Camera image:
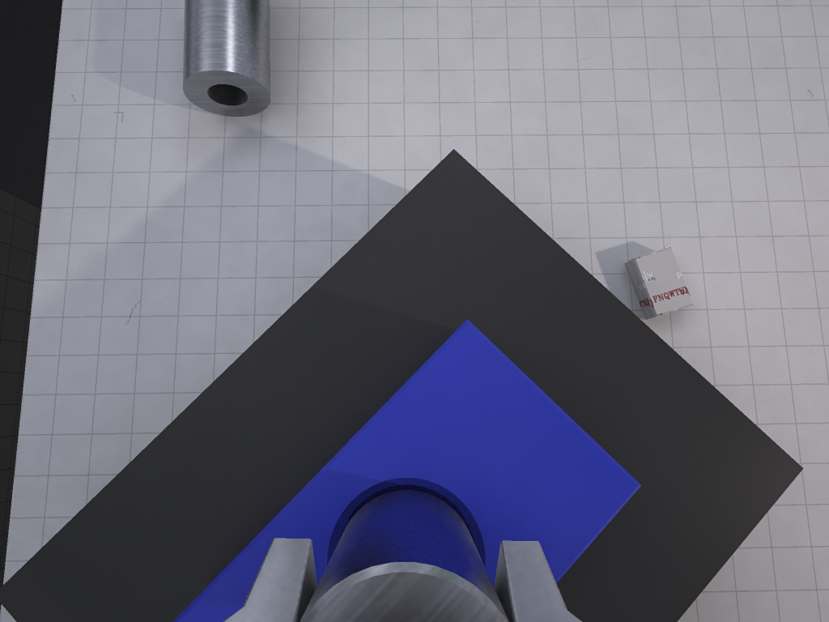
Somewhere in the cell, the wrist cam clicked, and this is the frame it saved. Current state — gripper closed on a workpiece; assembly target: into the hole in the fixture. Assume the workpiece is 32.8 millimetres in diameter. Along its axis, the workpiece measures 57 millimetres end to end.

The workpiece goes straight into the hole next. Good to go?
Yes. It's lined up and straight, so guide it straight in.
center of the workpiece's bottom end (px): (406, 562)
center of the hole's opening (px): (406, 559)
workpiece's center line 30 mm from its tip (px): (405, 614)
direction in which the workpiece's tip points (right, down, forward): [-0.01, 0.16, 0.99]
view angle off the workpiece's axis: 16 deg
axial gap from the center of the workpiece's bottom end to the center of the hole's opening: 2.4 mm
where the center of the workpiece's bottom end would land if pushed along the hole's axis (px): (406, 559)
